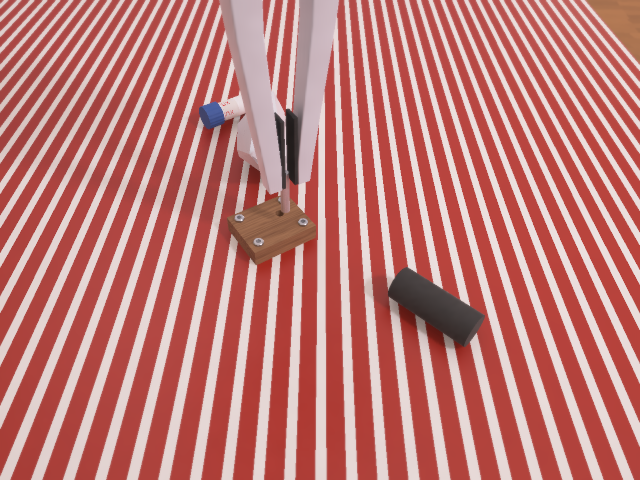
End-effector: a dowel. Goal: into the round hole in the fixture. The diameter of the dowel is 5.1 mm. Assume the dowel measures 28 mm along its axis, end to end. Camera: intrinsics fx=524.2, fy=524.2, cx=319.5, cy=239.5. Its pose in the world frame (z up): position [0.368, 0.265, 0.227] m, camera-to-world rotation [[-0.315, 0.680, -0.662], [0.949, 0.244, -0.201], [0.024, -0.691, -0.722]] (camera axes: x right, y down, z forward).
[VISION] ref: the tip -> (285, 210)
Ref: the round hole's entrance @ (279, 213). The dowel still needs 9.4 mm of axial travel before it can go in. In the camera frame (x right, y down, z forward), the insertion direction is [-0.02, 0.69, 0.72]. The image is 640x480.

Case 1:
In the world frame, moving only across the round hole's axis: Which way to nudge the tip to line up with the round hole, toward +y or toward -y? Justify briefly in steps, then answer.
Move to the right ≈ -3.4 mm, along [-0.39, 0.92, 0.00]
Move further from the camera ≈ 7.7 mm, along [-0.92, -0.39, 0.00]
y: -3.4 × 0.92 + 7.7 × -0.39 = -6.1 mm
Answer: -y
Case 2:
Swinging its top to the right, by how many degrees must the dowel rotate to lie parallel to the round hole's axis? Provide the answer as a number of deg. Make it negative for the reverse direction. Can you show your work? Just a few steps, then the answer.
Tip at (285, 210)
10 mm back along its center line: (285, 197)
If it were straight, that would be at (285, 197)
The difference has a component of 0.0 px to the left
At about 1.78 px/mm, that's 0.0 / 1.78 = 0.0 mm
Its top leans asin(0.0 / 10) = 0° that way
Answer: 0
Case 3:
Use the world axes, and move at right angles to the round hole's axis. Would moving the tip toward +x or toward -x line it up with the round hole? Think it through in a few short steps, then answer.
Move to the right ≈ -3.4 mm, along [-0.39, 0.92, 0.00]
Move further from the camera ≈ 7.7 mm, along [-0.92, -0.39, 0.00]
x: -3.4 × -0.39 + 7.7 × -0.92 = -5.8 mm
Answer: -x
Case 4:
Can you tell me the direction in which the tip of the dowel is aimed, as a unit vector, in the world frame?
[0.00, 0.00, -1.00]
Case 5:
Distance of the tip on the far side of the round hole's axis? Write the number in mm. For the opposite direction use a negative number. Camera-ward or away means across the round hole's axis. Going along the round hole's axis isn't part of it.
-7.7
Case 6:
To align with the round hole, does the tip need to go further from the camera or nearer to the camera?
further
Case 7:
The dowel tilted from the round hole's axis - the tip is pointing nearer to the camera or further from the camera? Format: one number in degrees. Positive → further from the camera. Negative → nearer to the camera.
0
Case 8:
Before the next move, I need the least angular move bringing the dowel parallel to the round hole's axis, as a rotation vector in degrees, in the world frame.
[0, 0, 0]
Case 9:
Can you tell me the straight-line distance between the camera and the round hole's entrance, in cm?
31.5 cm
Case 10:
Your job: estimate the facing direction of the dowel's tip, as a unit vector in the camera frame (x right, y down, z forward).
[-0.02, 0.69, 0.72]
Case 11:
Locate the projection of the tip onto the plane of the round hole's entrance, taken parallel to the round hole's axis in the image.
(285, 222)
